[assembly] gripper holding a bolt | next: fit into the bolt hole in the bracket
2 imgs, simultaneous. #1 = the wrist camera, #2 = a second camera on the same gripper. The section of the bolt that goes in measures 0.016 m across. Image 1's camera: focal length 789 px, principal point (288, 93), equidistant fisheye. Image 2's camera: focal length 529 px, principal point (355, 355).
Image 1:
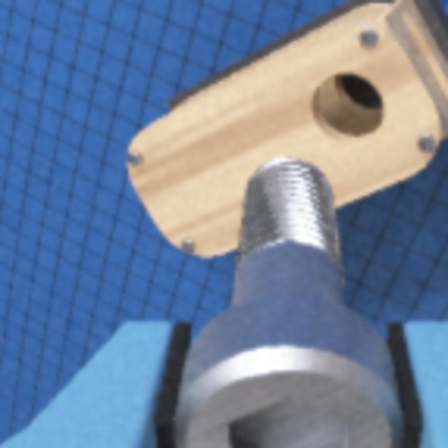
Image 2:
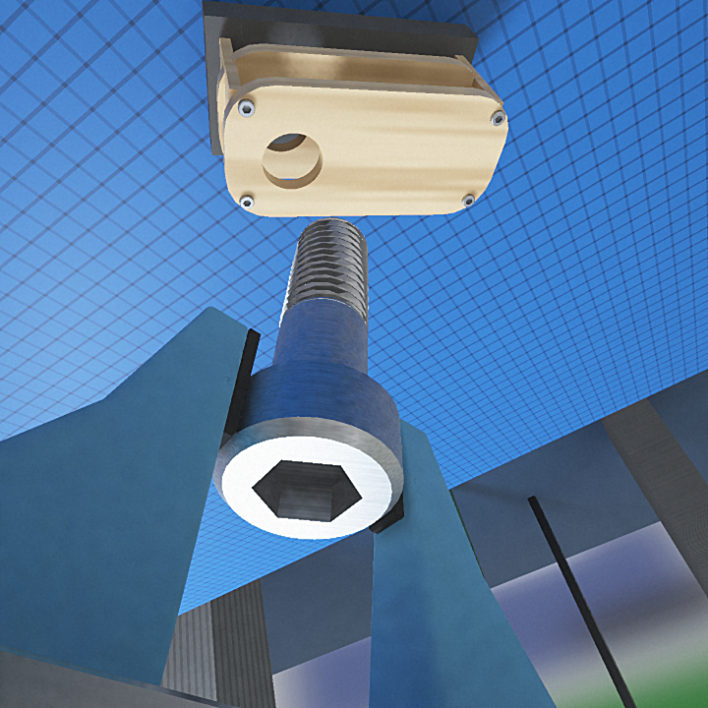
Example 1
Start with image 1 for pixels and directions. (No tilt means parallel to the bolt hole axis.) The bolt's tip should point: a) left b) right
b
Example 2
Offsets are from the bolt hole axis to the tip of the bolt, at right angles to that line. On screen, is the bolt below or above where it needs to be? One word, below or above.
below
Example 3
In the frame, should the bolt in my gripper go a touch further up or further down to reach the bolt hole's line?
up
